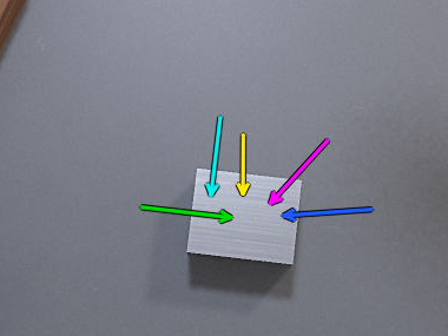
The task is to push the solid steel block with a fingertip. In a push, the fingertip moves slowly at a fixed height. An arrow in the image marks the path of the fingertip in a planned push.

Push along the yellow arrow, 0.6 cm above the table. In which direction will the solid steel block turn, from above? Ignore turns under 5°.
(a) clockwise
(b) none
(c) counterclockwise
b
